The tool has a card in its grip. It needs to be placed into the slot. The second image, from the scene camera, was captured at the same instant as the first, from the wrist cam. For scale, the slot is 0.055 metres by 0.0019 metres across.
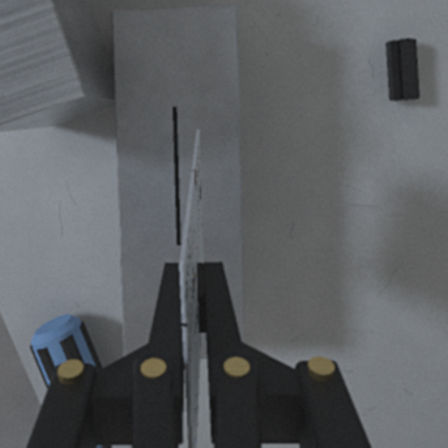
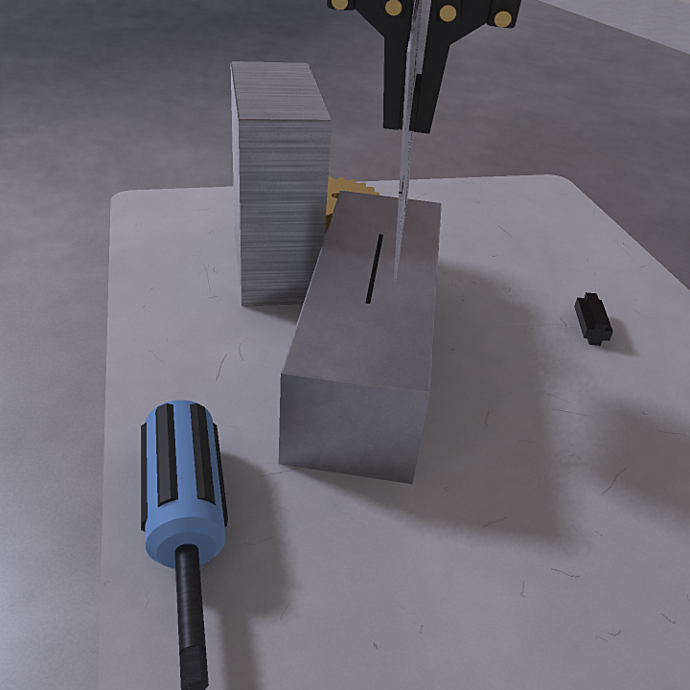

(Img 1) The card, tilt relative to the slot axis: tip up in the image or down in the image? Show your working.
Tip at [200, 202]
50 mm back along its center line: [195, 282]
If it were straight, that would be at [203, 238]
The difference has a component of 46.1 px down in the image
At about 3.86 px/mm, that's 46.1 / 3.86 = 11.9 mm
Its tail end leans asin(11.9 / 50) = 14° that way, so its tip points up in the image
So: Up

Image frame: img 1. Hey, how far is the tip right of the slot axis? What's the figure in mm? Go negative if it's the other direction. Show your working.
Tip at [200, 202], slot at [176, 176]
Gap along the axis ≈ 21.1 mm
Pushed straight in, it lands at [199, 193]
Its miss has a component of 23.0 px right
Scale that way ≈ 2.54 px/mm
Offset = 23.0 / 2.54 = 9.1 mm
So: 9.1

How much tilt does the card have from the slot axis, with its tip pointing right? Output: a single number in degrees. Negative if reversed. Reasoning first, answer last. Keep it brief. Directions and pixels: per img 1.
Tip at [200, 202]
50 mm back along its center line: [195, 282]
If it were straight, that would be at [203, 238]
The difference has a component of 8.4 px left
At about 3.91 px/mm, that's 8.4 / 3.91 = 2.1 mm
Its tail end leans asin(2.1 / 50) = 2° that way, so its tip points right
So: 2

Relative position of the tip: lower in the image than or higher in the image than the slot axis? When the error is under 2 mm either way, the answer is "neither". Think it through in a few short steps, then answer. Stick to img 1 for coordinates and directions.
Tip at [200, 202], slot at [176, 176]
Gap along the axis ≈ 21.1 mm
Pushed straight in, it lands at [199, 193]
Its miss has a component of 16.5 px down in the image
Scale that way ≈ 2.53 px/mm
Offset = 16.5 / 2.53 = 6.5 mm
So: Lower
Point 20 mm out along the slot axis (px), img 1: [175, 183]
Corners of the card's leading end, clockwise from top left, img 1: [197, 132], [199, 132], [203, 267], [201, 267]
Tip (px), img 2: [401, 230]
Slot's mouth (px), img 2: [375, 266]
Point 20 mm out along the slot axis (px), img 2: [380, 222]
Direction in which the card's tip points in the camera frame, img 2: [0.01, 0.63, 0.78]
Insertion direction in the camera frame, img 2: [-0.07, 0.79, 0.61]
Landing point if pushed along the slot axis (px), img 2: [395, 277]

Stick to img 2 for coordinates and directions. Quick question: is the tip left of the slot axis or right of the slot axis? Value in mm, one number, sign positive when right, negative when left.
8.7

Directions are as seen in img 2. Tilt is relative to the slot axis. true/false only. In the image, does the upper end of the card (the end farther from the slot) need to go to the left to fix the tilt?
false

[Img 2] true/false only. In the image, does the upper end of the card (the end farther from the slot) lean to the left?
true
